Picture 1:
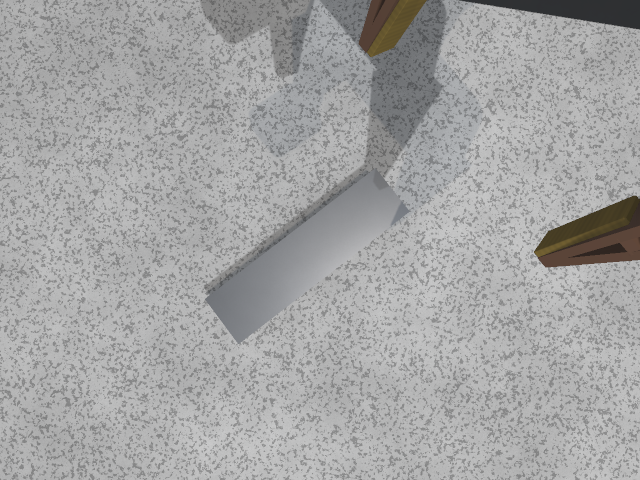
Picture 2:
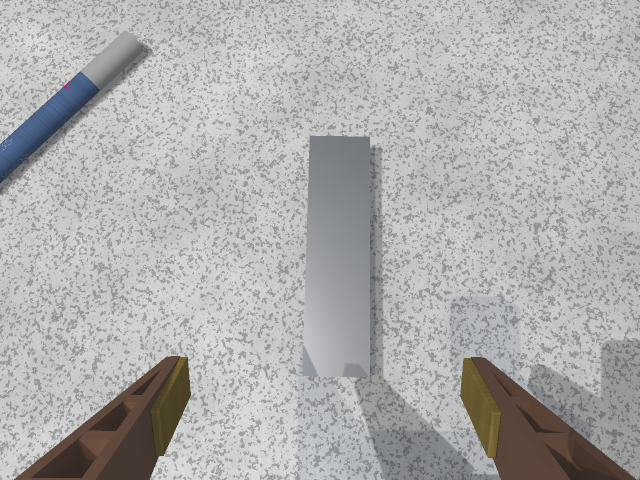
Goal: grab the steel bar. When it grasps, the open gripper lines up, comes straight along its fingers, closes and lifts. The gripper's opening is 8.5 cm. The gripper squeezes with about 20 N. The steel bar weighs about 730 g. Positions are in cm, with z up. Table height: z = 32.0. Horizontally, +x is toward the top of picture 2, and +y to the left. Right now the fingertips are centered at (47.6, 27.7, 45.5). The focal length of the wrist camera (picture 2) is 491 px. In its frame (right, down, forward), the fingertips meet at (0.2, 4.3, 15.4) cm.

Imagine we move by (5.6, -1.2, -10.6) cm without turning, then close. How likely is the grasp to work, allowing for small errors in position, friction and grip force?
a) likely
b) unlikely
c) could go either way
b

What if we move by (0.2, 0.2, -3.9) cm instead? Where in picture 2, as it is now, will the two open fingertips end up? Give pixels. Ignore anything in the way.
(212, 367) and (429, 368)

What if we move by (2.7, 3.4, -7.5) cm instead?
(163, 313) and (342, 313)

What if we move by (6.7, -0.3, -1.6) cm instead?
(220, 191) and (446, 190)
